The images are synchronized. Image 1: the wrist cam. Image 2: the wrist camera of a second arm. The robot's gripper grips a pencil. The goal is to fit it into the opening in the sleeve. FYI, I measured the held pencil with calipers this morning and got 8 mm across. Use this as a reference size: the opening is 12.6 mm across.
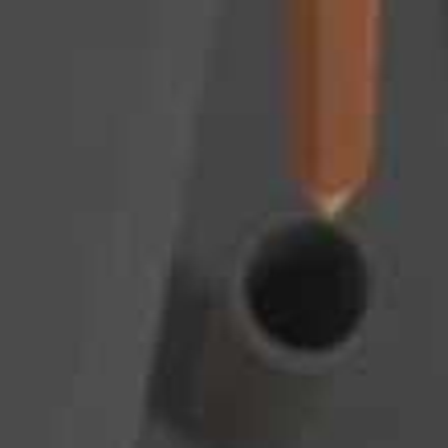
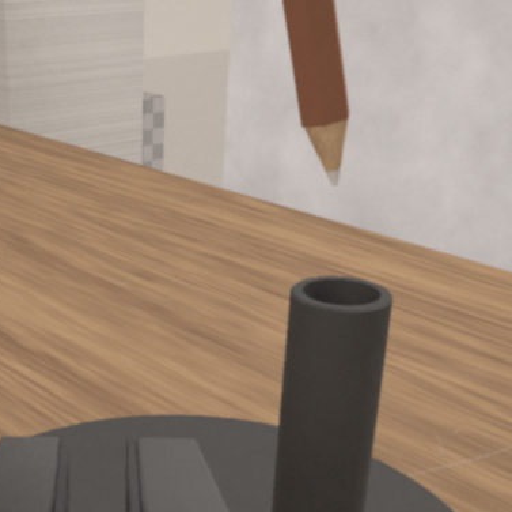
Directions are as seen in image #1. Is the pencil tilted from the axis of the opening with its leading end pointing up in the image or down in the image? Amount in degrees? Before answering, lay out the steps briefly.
Leading end at (328, 212)
30 mm back along its center line: (330, 43)
If it were straight, that would be at (369, 118)
The difference has a component of 76.5 px up in the image
At about 12.18 px/mm, that's 76.5 / 12.18 = 6.3 mm
Its tail end leans asin(6.3 / 30) = 12° that way, so its leading end points down in the image
Answer: Down, 12°
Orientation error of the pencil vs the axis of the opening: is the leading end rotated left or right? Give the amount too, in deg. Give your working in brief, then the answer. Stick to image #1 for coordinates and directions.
Leading end at (328, 212)
30 mm back along its center line: (330, 43)
If it were straight, that would be at (369, 118)
The difference has a component of 37.4 px left
At about 12.14 px/mm, that's 37.4 / 12.14 = 3.1 mm
Its tail end leans asin(3.1 / 30) = 6° that way, so its leading end points right
Answer: Right, 6°
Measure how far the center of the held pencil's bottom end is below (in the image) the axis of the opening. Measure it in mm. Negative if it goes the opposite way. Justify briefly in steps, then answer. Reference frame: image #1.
Leading end at (328, 212), opening at (307, 285)
Gap along the axis ≈ 17.0 mm
Pushed straight in, it lands at (309, 255)
Its miss has a component of 30.6 px up in the image
Scale that way ≈ 10.53 px/mm
Offset = 30.6 / 10.53 = 2.9 mm
Answer: -2.9
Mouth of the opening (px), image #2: (341, 291)
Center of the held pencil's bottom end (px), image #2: (335, 185)
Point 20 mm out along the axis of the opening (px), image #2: (354, 168)
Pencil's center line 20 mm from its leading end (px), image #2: (316, 54)
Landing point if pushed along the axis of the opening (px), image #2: (324, 288)
